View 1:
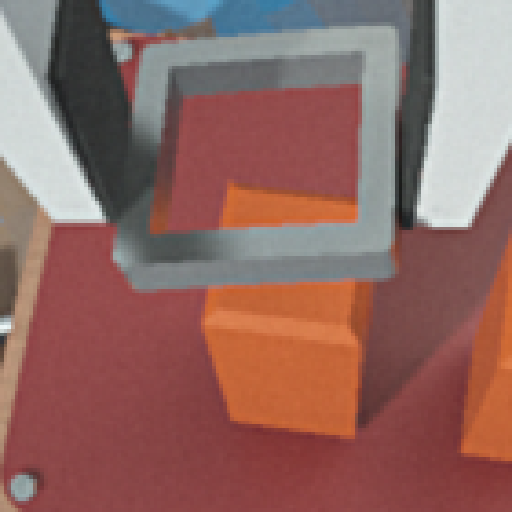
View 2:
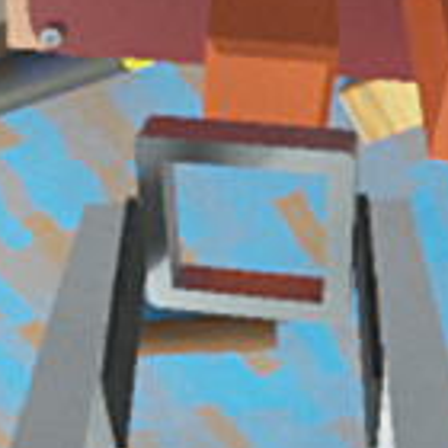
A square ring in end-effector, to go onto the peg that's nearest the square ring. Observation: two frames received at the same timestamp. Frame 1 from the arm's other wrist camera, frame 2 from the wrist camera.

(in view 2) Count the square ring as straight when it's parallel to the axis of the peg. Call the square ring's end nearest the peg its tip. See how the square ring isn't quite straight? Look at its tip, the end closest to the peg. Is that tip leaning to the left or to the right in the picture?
Right
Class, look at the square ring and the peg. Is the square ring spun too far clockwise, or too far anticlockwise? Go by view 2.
anticlockwise
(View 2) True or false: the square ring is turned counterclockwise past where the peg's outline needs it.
True
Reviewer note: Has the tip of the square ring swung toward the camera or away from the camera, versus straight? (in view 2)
The tip has swung 6° away from the camera.
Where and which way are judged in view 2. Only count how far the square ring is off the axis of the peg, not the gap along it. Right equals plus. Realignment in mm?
2.0 mm
